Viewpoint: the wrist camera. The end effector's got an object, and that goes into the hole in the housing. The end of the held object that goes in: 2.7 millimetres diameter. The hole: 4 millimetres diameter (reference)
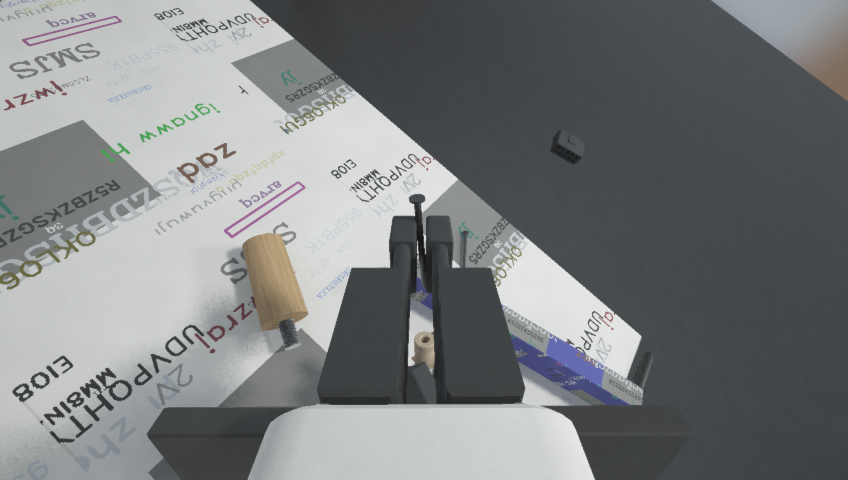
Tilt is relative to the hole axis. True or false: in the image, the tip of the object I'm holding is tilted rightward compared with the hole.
True
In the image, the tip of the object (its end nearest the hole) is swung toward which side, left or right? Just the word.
right
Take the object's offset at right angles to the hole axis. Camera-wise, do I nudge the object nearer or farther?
nearer
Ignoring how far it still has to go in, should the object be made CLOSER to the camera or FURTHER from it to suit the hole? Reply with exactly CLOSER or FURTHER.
CLOSER
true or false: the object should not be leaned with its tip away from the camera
true
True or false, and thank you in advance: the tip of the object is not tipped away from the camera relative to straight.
False
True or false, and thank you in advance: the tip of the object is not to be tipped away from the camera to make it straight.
True
